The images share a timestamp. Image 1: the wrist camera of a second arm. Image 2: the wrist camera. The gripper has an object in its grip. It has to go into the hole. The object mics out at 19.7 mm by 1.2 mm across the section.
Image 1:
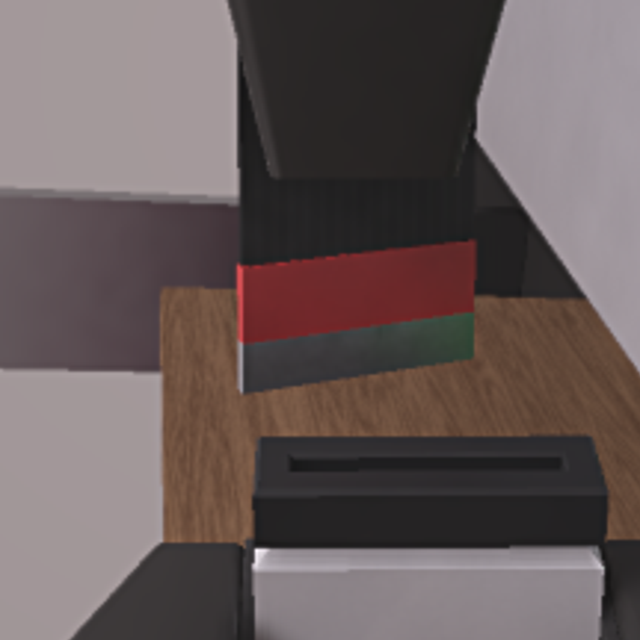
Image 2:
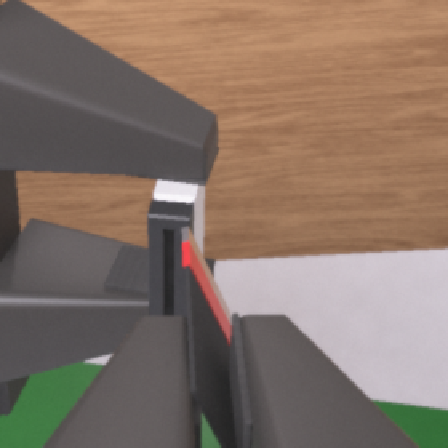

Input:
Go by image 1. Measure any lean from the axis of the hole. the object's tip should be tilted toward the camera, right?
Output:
no
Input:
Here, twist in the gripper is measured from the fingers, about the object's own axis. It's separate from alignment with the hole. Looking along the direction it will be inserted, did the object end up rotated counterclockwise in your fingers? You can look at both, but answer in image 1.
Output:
Yes
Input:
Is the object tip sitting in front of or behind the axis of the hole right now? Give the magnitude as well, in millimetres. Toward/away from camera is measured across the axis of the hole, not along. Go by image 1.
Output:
7 mm behind
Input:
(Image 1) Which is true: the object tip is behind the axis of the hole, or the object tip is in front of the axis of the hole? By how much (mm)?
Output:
7 mm behind
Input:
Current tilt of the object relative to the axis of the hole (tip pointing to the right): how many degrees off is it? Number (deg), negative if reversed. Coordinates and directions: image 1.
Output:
0
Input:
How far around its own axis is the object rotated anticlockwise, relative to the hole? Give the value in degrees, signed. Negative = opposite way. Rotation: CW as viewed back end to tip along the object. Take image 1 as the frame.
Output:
22
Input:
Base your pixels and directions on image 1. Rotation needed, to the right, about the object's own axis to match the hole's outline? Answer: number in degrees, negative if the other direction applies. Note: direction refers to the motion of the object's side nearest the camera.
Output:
-22
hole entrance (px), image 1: (428, 461)
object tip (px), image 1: (359, 373)
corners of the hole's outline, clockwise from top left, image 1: (292, 454), (561, 453), (565, 467), (292, 469)
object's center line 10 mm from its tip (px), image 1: (359, 251)
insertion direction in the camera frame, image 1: [-0.01, 0.94, 0.34]
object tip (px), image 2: (206, 270)
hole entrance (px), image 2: (168, 277)
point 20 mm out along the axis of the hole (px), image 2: (149, 358)
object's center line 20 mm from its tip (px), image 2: (213, 355)
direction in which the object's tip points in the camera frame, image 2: [-0.03, -0.42, 0.91]
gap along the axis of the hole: 3 mm
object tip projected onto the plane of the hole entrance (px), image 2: (208, 258)
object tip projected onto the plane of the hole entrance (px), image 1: (358, 410)
